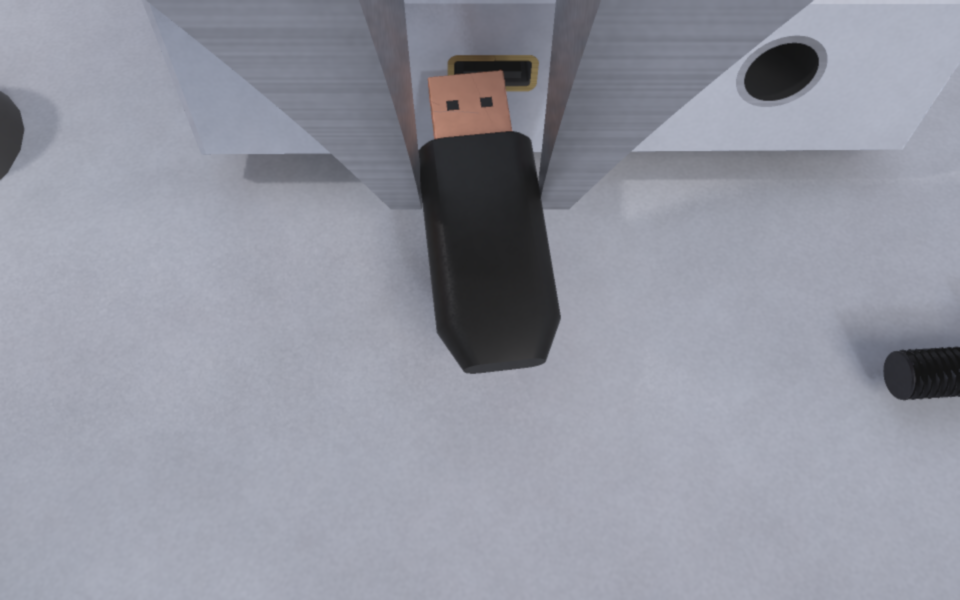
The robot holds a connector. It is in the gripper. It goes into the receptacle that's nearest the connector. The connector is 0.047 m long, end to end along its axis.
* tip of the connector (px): (465, 81)
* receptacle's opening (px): (492, 73)
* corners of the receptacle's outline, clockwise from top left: (454, 60), (532, 60), (529, 86), (454, 86)
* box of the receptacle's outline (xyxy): [454, 60, 532, 86]
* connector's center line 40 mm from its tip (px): (497, 317)
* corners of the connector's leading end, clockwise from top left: (427, 76), (502, 69), (501, 86), (428, 93)
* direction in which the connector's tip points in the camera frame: [-0.12, -0.94, 0.32]
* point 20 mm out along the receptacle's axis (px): (498, 160)
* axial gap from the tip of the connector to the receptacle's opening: 4 mm
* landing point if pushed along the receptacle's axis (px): (464, 66)
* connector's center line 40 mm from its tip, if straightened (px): (471, 283)
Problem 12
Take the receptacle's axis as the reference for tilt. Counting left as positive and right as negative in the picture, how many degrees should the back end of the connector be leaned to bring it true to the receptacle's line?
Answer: 4.7°
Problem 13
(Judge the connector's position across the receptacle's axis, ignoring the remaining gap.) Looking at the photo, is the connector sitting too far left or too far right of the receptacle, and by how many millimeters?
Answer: Too far left, 5 mm
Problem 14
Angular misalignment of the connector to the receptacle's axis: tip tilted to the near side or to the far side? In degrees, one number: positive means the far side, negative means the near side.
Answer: -15.6
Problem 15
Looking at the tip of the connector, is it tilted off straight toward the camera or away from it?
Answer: Toward
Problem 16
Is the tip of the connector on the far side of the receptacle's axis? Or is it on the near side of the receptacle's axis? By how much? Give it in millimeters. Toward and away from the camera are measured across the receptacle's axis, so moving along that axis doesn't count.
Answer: near side, 2 mm
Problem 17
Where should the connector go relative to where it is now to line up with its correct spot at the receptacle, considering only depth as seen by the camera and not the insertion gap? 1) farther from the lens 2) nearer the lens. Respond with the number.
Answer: 1
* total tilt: 16.3°
